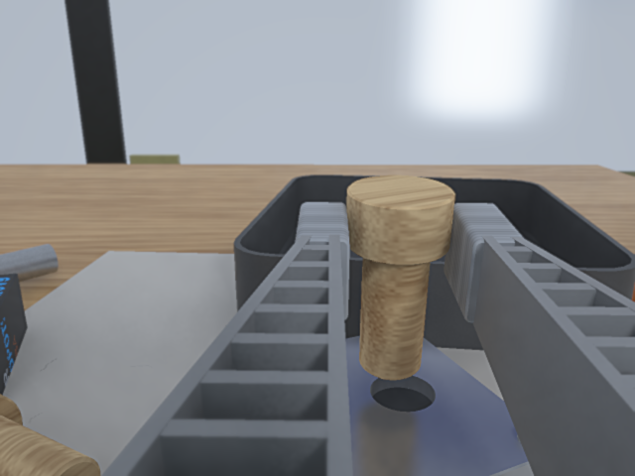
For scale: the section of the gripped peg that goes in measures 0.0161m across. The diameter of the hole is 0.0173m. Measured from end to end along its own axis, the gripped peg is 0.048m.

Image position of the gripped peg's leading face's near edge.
(388, 379)
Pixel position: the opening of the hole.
(402, 391)
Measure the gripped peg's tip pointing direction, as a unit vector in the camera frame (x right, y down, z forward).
[0.00, 0.92, 0.39]
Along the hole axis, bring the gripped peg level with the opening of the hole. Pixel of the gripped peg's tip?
(388, 389)
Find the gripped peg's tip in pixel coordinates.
(389, 362)
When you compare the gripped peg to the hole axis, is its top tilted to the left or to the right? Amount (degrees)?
1° right
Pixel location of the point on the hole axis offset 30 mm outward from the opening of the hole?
(408, 287)
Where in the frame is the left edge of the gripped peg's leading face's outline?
(362, 359)
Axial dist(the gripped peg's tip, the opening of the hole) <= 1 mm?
No
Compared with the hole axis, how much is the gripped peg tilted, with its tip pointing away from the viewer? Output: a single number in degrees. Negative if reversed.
5
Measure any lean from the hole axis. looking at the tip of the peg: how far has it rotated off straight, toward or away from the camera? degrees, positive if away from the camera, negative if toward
+5°
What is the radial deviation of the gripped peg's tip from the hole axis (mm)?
4
